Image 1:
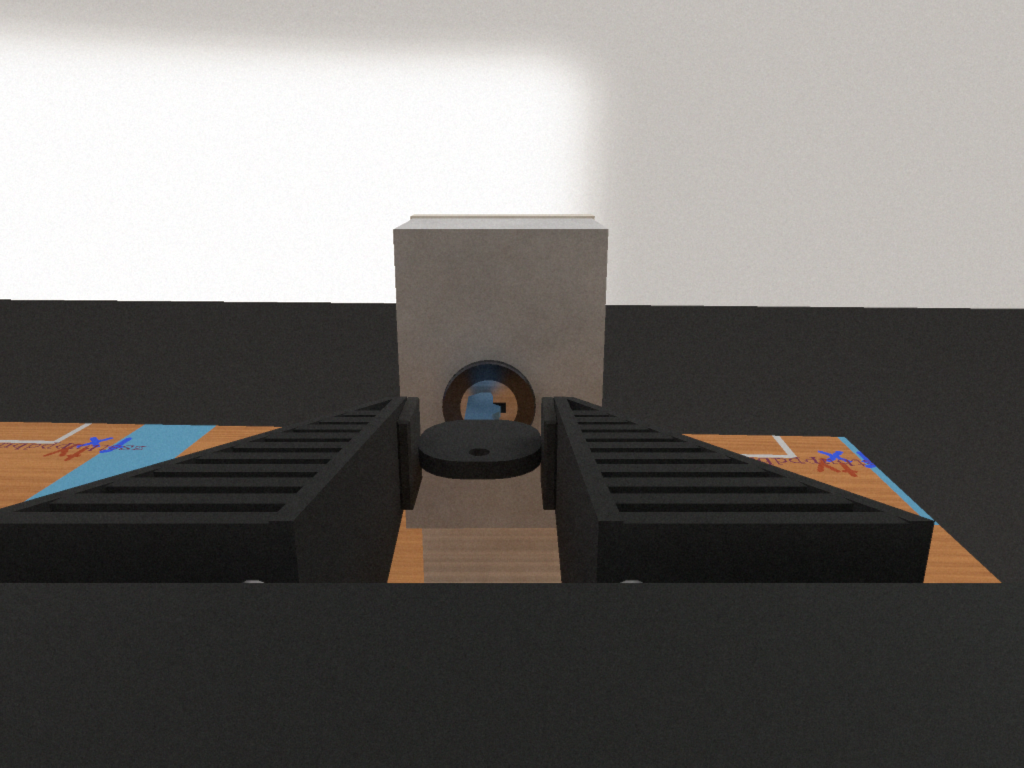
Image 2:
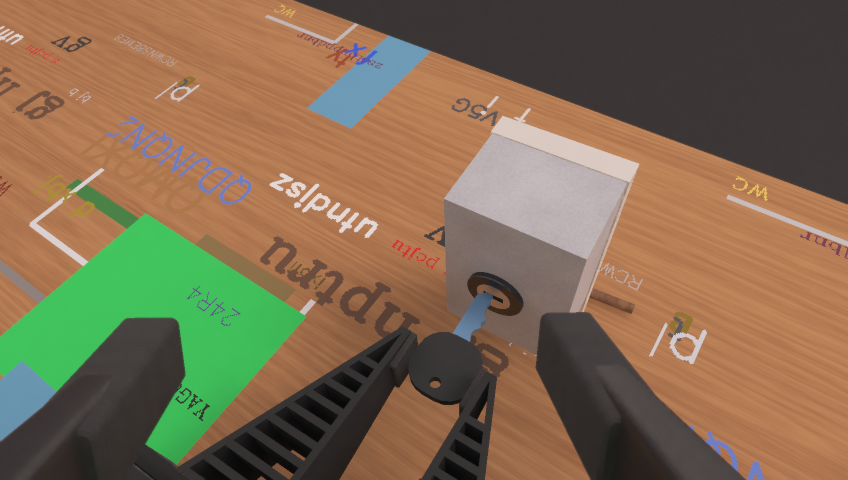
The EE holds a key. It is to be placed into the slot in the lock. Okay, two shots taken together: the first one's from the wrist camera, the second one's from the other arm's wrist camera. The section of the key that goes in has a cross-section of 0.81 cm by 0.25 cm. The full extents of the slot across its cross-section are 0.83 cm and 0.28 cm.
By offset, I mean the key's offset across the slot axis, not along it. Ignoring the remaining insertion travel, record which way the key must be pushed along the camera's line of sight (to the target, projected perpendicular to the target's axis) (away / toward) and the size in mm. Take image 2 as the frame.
Away, 3 mm
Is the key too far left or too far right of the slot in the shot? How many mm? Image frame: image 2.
Left, 1 mm
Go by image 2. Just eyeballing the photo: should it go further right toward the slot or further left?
It should go further right.
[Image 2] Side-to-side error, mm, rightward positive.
-1 mm
